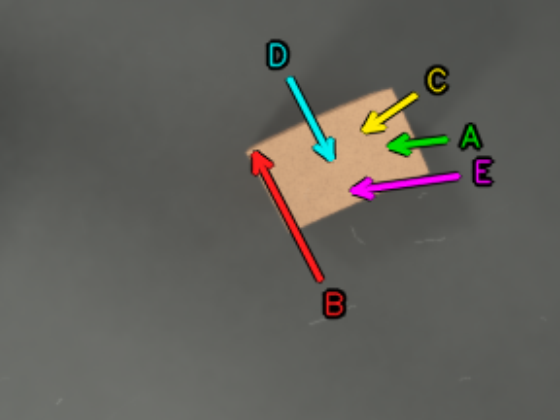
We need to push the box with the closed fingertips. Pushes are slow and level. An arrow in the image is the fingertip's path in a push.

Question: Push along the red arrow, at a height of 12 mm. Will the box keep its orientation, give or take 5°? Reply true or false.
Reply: false
